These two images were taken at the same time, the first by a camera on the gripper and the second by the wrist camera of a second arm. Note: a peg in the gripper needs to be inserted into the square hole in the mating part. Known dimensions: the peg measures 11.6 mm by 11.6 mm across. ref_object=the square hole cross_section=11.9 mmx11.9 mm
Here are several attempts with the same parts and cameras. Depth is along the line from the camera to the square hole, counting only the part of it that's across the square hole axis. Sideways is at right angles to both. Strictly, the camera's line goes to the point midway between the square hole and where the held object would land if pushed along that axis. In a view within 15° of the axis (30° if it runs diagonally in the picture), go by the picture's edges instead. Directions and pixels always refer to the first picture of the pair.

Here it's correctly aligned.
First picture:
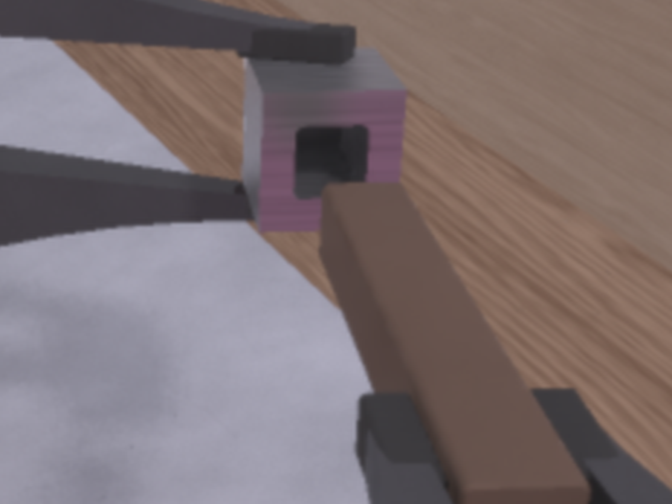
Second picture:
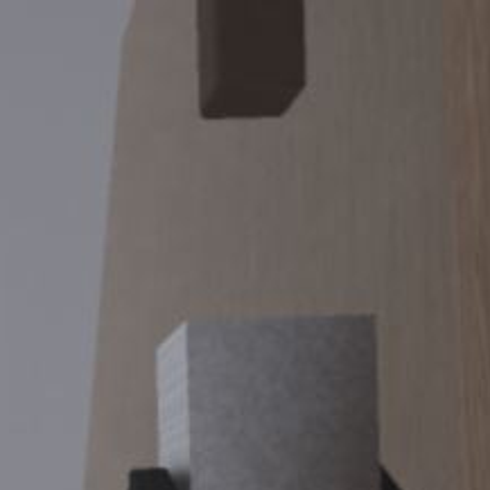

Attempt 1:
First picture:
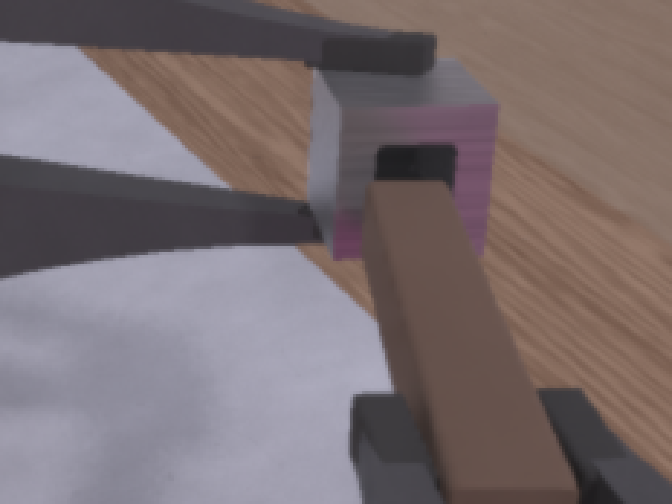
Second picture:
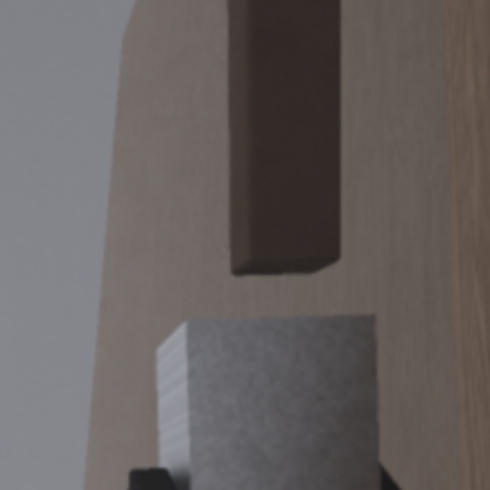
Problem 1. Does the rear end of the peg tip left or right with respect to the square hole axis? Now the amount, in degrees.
left, 4 degrees
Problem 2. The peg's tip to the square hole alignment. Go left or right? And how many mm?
right, 3.9 mm
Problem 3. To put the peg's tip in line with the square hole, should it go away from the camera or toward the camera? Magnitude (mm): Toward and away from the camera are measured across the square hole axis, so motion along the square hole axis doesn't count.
toward, 0.9 mm
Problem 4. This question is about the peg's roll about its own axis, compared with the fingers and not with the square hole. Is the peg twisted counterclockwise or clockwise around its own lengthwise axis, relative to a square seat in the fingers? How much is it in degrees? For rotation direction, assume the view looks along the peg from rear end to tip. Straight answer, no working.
0 degrees
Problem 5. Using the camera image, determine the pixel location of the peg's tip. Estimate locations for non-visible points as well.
(403,220)

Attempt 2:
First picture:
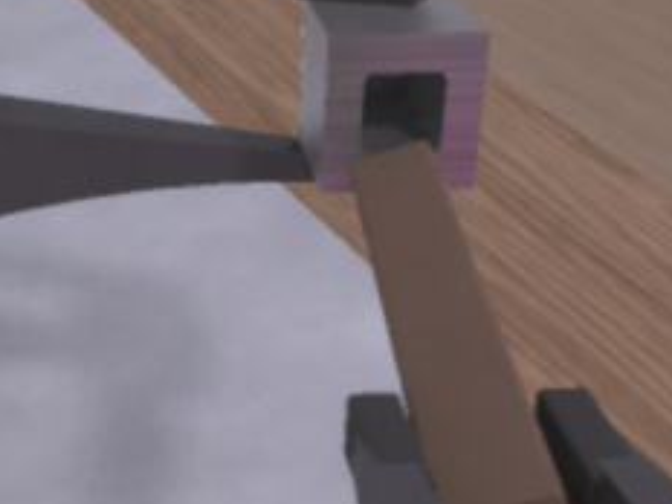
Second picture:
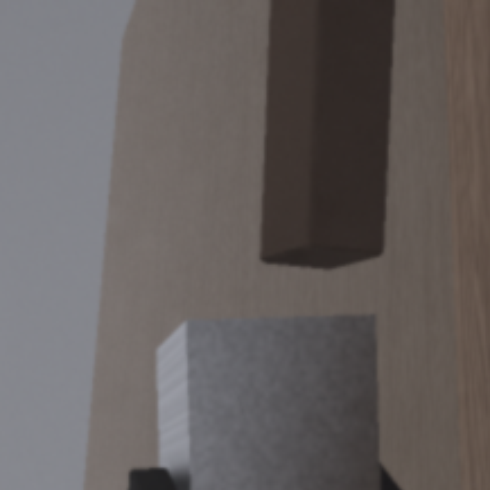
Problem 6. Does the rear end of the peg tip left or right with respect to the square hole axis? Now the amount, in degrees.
left, 4 degrees
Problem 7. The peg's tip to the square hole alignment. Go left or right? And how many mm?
right, 5.6 mm
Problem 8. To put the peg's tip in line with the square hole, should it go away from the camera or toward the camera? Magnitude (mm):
toward, 5.8 mm
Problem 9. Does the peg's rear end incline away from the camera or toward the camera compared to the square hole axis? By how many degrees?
away, 1 degree
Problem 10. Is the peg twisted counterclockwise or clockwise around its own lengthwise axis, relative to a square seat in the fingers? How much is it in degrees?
counterclockwise, 20 degrees
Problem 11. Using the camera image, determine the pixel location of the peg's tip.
(397,187)

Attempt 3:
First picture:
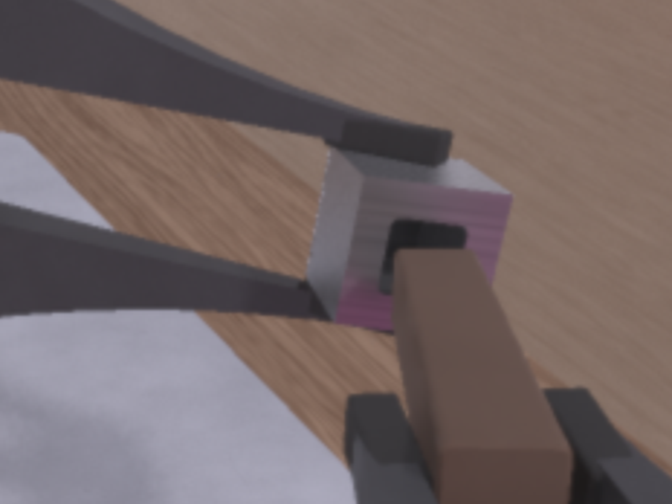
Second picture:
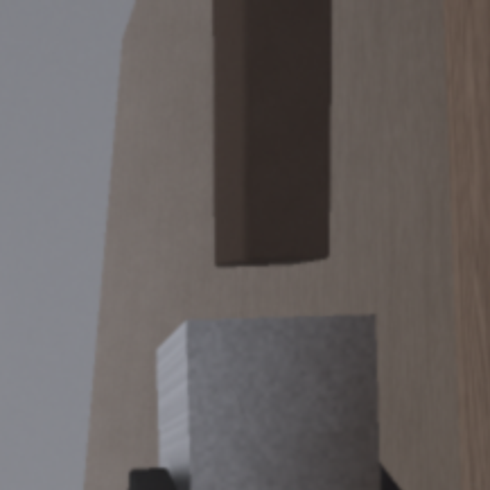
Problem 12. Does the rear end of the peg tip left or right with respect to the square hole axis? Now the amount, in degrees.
left, 9 degrees
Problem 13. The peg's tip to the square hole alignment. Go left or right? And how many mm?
right, 0.3 mm
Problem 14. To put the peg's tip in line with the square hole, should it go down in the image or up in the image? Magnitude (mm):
up, 1.9 mm
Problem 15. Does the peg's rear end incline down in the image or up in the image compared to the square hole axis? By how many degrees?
up, 2 degrees
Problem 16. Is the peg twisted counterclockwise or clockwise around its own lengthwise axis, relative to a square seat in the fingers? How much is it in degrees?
0 degrees
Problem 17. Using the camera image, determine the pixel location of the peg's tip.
(433,287)

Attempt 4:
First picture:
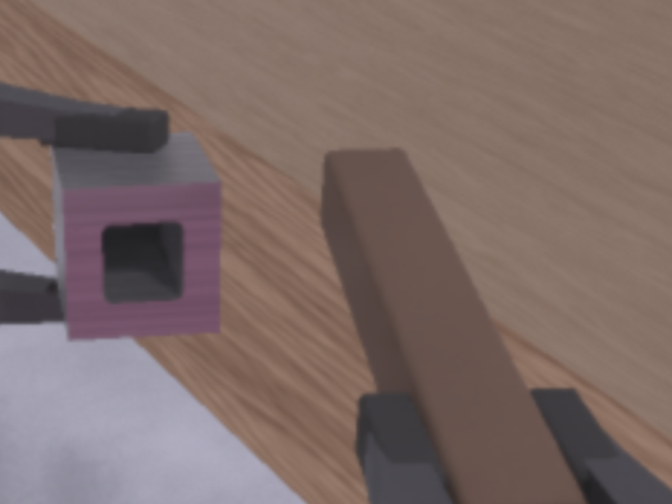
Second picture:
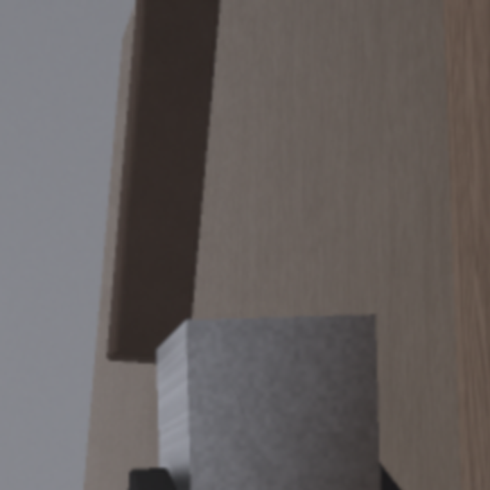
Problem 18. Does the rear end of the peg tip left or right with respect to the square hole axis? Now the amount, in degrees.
left, 7 degrees
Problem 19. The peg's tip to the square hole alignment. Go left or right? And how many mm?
left, 32.0 mm
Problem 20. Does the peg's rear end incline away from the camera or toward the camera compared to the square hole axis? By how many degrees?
away, 3 degrees
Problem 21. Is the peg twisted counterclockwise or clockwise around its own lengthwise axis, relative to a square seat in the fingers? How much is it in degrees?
0 degrees
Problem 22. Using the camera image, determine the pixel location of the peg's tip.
(362,187)
